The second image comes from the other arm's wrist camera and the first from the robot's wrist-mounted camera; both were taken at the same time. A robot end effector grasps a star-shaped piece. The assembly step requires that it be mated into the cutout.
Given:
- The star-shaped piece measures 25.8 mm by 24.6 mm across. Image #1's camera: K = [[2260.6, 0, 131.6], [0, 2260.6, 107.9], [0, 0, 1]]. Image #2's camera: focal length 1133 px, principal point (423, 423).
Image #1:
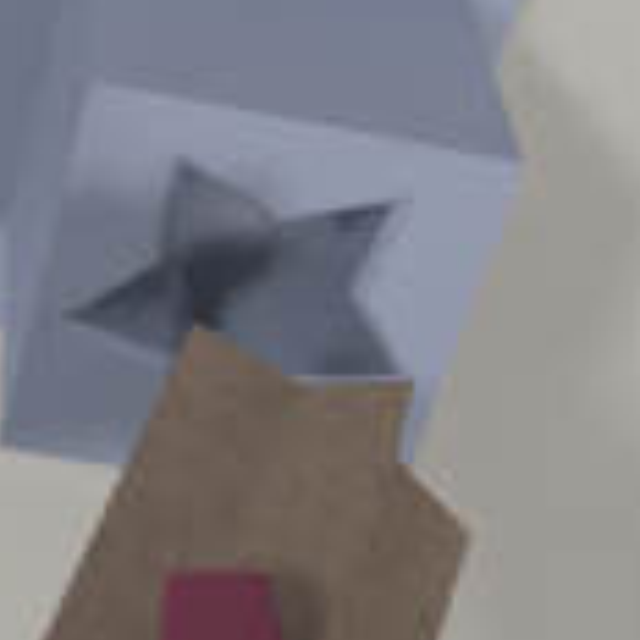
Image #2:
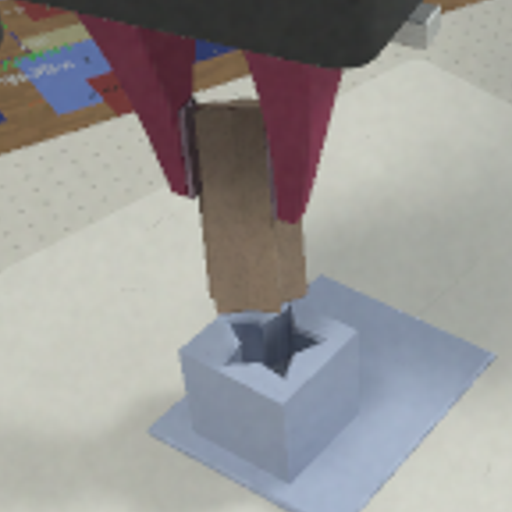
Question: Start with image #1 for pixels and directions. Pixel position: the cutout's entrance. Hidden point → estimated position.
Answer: (251, 310)
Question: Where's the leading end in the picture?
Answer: (302, 447)
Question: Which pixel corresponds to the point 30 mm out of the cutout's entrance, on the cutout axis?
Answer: (282, 574)
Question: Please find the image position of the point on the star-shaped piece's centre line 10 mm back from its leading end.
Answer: (259, 553)
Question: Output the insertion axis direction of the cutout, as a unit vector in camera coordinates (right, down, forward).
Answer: [-0.02, -0.51, 0.86]
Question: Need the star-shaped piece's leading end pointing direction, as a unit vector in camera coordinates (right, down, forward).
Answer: [0.35, -0.64, 0.69]
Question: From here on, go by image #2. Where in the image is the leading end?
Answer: (256, 302)
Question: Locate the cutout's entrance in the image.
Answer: (269, 340)
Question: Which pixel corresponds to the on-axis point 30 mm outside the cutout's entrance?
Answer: (260, 252)
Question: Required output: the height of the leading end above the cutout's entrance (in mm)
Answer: 15.3
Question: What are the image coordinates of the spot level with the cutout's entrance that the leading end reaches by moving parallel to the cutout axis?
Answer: (260, 345)
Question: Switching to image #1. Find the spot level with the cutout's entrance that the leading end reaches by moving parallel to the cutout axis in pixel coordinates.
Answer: (285, 323)
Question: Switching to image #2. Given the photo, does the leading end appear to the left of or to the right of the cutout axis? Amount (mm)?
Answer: 2.4 mm left
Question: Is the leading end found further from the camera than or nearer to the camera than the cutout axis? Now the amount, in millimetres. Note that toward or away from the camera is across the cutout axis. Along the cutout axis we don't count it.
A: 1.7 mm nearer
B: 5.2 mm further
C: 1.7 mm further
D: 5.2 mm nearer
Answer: A
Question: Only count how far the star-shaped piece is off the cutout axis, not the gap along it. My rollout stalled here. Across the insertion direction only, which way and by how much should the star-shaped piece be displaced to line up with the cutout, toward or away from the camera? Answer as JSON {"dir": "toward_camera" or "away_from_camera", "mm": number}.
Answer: {"dir": "away_from_camera", "mm": 1.7}
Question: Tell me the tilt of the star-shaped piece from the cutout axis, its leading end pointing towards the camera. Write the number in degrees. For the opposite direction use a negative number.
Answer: 25
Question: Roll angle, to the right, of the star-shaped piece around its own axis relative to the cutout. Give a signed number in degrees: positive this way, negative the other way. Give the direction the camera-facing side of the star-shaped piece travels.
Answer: 13
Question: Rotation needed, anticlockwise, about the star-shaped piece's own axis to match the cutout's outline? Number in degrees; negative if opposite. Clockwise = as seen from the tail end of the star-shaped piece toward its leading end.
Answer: -13
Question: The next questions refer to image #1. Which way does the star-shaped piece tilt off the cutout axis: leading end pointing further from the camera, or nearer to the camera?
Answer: Nearer
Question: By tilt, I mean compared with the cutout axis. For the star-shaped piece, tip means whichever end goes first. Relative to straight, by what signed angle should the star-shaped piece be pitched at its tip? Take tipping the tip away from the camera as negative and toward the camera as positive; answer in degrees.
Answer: -9°
